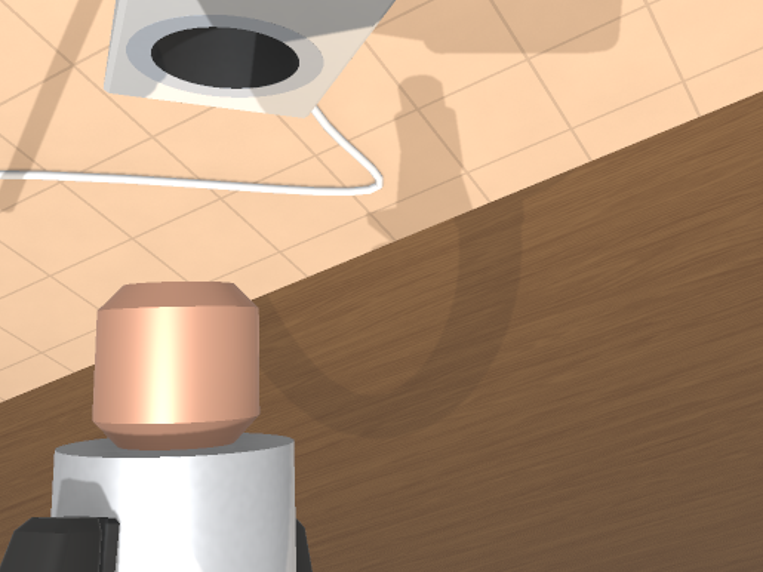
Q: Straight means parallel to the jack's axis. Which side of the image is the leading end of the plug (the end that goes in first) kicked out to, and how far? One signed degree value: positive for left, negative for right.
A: 4°
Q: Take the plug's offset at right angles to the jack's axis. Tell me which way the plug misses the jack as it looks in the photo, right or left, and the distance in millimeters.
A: Left, 2.7 millimeters
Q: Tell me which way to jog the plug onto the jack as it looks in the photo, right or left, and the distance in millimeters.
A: Right, 2.7 millimeters
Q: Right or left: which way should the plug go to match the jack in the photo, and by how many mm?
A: Right, 2.7 mm
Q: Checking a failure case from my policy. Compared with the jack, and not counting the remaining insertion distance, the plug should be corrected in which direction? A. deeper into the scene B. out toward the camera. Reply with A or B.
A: B
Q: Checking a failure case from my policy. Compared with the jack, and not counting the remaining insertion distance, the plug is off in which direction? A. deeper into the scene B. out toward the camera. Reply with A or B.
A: A
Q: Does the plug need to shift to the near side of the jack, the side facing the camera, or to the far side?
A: near
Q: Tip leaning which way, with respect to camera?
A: Toward the camera.
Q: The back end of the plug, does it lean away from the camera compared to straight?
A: Yes
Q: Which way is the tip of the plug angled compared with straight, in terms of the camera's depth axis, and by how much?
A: Toward the camera, 7°
